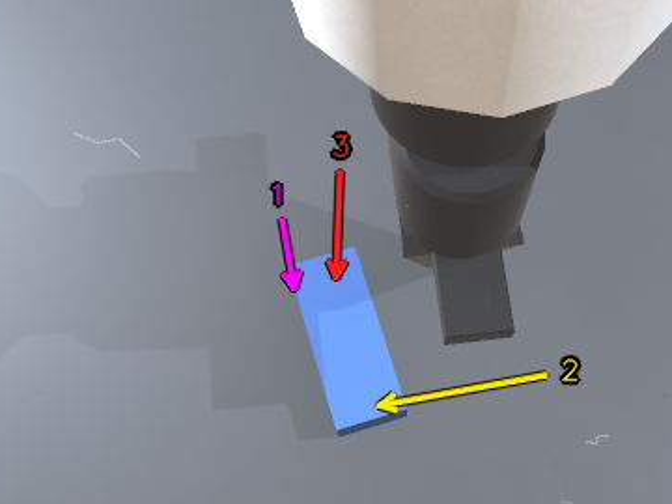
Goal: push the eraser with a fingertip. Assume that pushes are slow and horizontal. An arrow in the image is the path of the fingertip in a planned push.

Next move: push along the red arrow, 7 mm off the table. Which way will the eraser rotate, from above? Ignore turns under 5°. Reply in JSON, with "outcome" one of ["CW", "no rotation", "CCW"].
{"outcome": "no rotation"}
